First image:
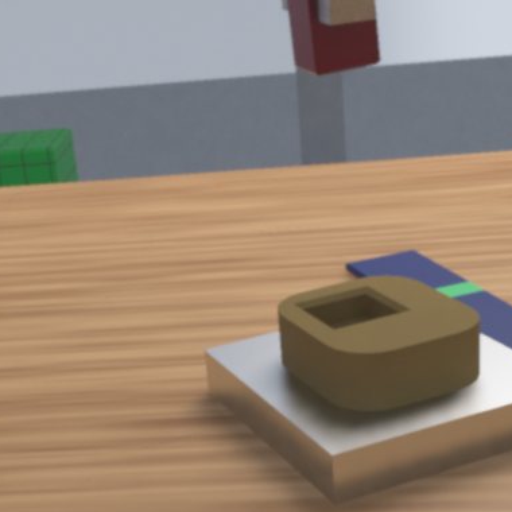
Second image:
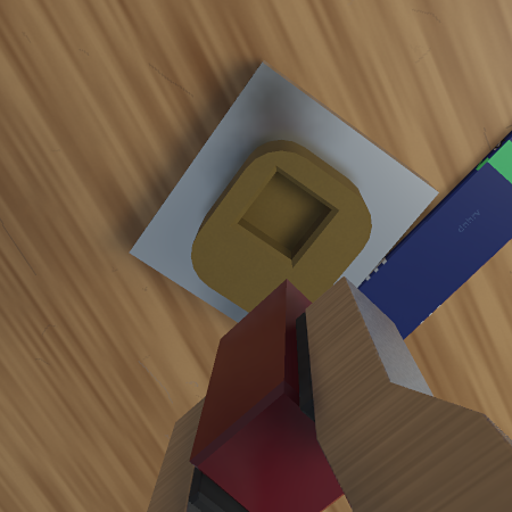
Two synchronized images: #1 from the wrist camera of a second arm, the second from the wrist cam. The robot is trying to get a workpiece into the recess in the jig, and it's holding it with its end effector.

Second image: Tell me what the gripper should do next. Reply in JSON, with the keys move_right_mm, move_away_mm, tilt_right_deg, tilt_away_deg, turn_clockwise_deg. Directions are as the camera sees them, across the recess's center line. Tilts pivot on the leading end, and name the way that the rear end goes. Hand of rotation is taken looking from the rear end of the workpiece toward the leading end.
{"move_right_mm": 0.0, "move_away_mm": 0.5, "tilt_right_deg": 1, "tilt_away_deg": 3, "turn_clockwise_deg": -9}
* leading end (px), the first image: [337, 66]
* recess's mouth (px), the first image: [351, 306]
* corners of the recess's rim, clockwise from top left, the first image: [300, 304], [365, 288], [403, 309], [336, 326]
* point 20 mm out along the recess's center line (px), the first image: [347, 234]
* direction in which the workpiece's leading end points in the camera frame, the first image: [0.15, 0.91, 0.38]
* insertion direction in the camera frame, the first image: [0.10, 0.91, 0.39]
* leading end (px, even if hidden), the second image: [286, 338]
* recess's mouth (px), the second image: [284, 218]
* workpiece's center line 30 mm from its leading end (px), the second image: [283, 465]
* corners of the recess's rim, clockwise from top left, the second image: [276, 172], [332, 211], [291, 262], [236, 225]
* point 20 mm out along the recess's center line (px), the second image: [284, 245]
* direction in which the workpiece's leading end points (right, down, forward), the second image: [0.04, -0.24, 0.97]
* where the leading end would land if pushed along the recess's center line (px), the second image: [284, 216]
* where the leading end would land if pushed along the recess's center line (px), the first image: [349, 306]
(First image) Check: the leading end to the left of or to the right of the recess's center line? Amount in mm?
left, 0.5 mm
